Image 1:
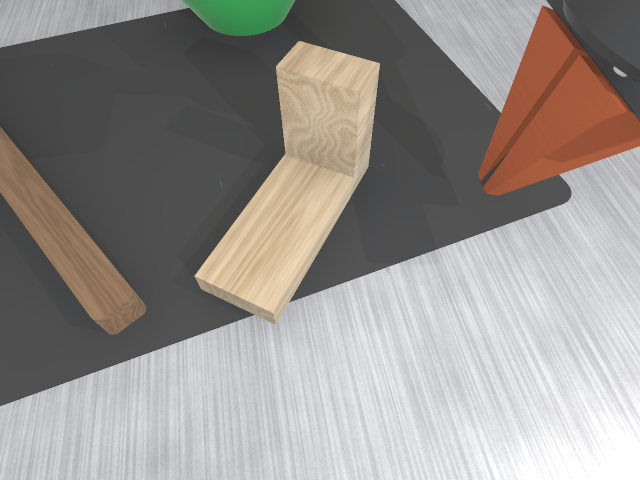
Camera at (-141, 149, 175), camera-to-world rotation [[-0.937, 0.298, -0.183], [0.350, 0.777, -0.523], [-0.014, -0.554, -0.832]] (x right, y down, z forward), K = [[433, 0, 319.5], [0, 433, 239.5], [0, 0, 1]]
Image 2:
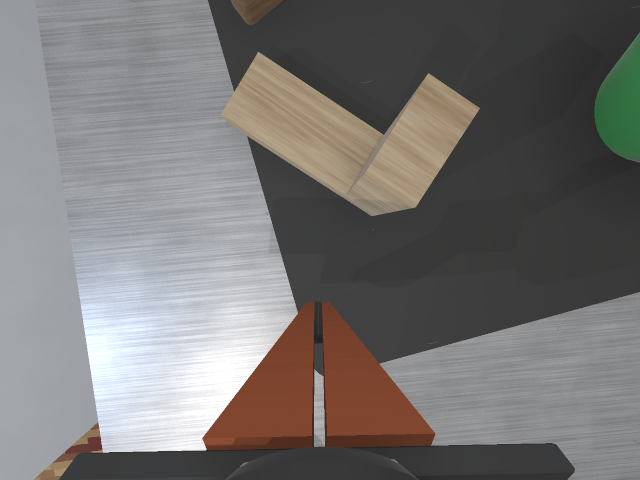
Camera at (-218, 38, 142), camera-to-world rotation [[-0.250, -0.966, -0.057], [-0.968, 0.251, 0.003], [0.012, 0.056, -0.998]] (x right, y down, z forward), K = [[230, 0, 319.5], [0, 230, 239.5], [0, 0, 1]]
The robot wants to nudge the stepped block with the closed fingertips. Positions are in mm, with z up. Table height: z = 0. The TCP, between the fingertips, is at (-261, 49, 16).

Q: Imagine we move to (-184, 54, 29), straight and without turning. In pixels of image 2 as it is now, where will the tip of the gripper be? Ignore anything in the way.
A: (266, 165)

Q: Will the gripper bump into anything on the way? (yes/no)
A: no

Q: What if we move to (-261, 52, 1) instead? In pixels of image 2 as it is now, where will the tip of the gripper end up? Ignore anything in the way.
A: (312, 300)
